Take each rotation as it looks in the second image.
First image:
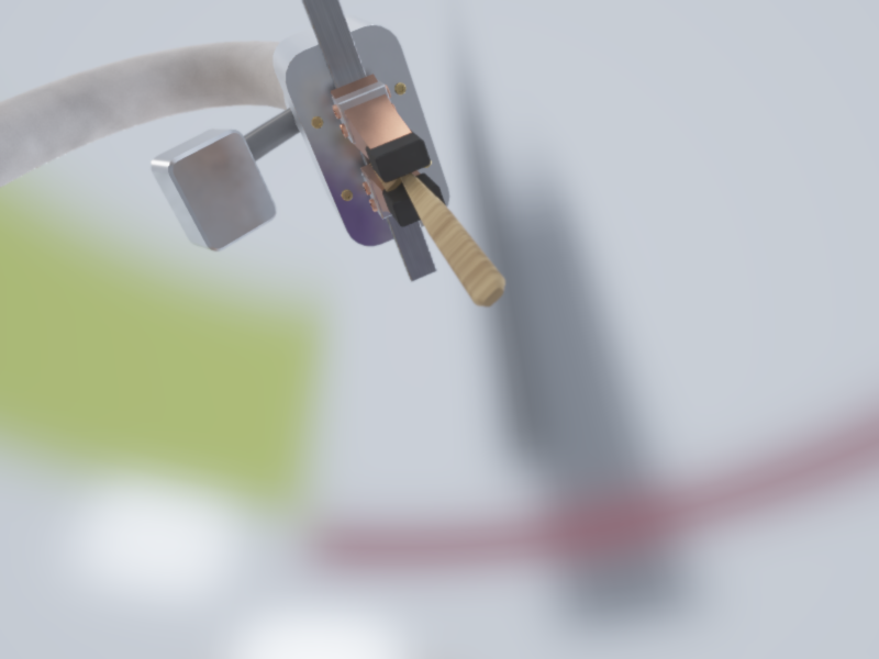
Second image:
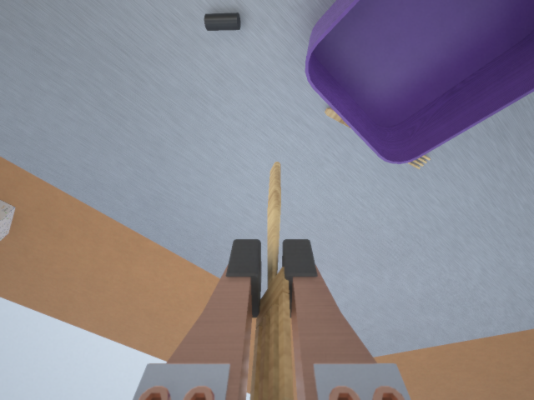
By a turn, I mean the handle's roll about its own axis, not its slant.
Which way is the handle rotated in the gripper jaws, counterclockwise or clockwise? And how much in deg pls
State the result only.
26° clockwise
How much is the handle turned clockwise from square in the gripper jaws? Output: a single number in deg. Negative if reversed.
26
